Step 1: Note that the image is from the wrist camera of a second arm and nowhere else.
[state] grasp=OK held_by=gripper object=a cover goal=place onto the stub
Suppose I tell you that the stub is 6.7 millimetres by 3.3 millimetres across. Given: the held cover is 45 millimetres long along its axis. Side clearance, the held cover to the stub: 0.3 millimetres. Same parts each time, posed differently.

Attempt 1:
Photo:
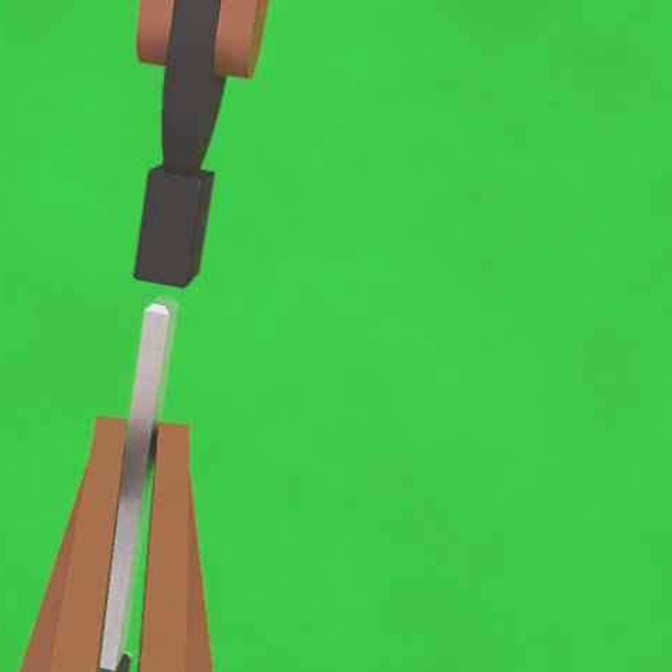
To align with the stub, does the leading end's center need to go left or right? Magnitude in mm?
0.0 mm
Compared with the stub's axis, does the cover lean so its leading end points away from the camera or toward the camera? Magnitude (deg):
0.0°
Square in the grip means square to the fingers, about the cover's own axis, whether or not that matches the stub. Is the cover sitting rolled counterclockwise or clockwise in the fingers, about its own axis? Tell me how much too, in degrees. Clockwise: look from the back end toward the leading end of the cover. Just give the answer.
0.0°
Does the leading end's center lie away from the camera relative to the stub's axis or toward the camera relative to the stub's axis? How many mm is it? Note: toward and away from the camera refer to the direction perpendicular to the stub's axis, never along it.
0.0 mm
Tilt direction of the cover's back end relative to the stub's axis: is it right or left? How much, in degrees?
0.0°

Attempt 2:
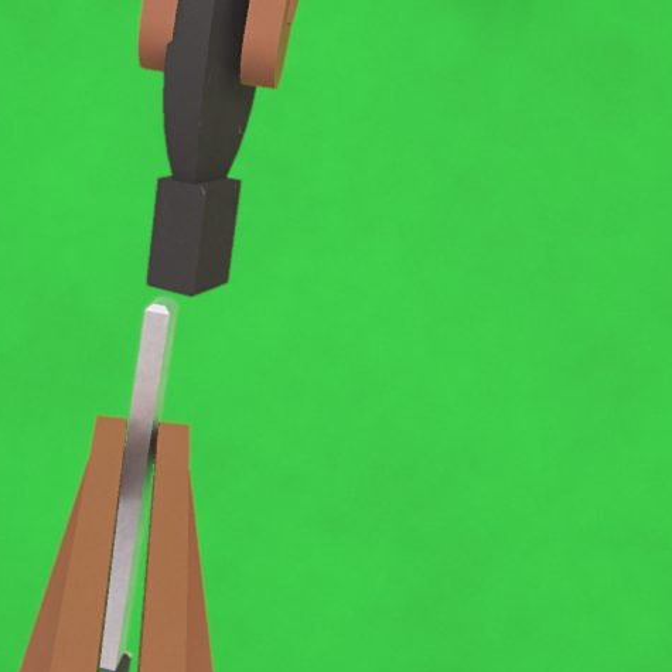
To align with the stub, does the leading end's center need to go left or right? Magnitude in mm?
left, 3.0 mm
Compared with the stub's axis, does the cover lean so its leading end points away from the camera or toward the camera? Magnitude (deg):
away, 1.8°
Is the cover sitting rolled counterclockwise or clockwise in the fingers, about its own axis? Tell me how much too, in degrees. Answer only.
clockwise, 17.9°
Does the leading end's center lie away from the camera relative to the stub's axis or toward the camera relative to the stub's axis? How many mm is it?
toward, 0.3 mm
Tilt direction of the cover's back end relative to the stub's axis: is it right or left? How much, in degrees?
left, 1.9°

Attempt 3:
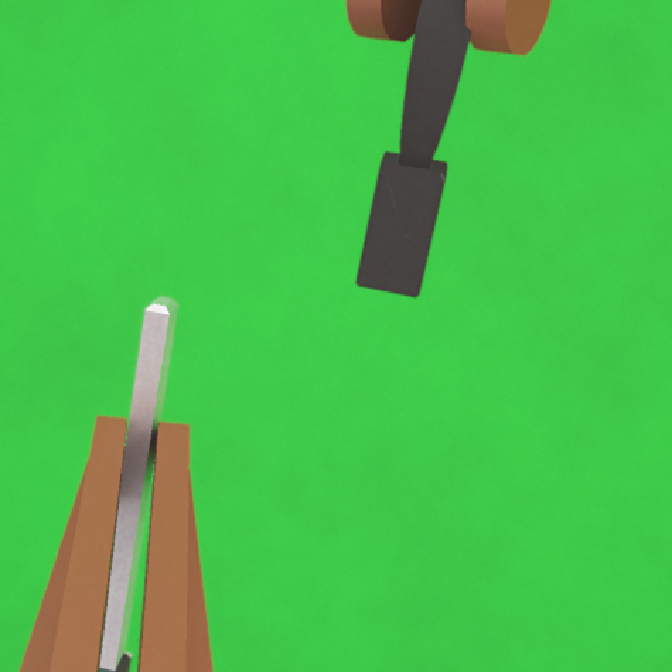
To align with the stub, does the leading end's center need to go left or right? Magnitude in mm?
left, 27.6 mm
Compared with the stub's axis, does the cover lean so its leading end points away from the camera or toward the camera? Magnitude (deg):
away, 2.1°
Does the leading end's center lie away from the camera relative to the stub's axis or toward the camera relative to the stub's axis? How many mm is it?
toward, 15.2 mm
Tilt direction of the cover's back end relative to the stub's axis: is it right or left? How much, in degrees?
right, 0.5°

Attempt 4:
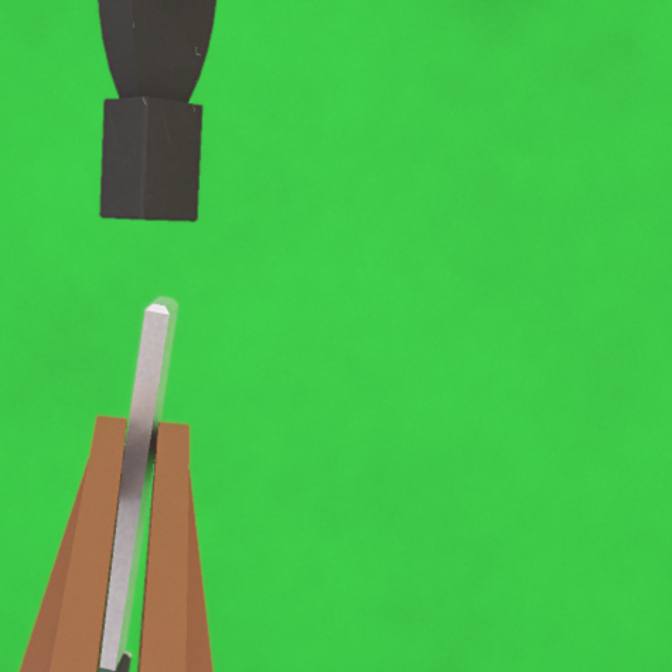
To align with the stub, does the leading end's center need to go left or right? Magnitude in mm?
right, 3.4 mm
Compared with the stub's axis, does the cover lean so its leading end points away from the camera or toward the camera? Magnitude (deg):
toward, 9.3°
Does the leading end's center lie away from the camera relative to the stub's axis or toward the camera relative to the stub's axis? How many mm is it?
toward, 10.8 mm
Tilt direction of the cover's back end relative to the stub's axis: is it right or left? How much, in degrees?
left, 5.9°

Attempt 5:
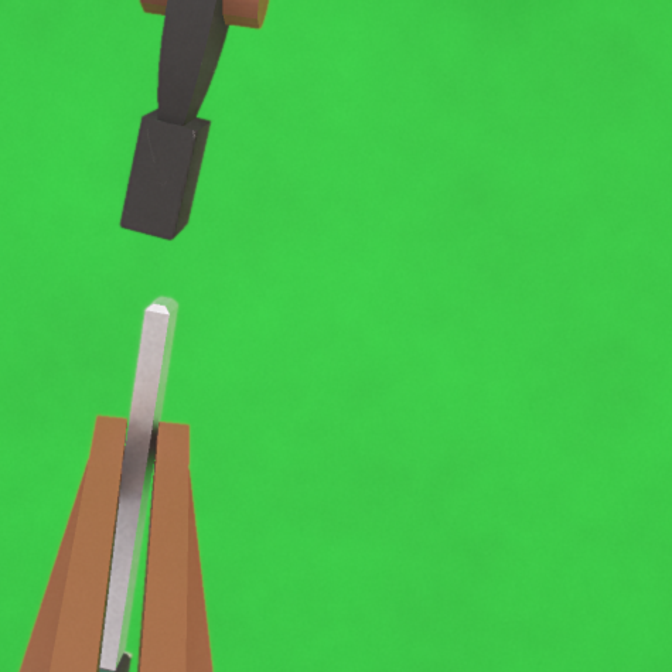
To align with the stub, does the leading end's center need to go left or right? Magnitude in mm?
right, 2.6 mm
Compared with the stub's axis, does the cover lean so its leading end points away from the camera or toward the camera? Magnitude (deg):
away, 4.0°
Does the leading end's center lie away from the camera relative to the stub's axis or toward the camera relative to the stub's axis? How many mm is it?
toward, 2.0 mm
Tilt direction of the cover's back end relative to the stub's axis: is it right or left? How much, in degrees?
right, 3.9°
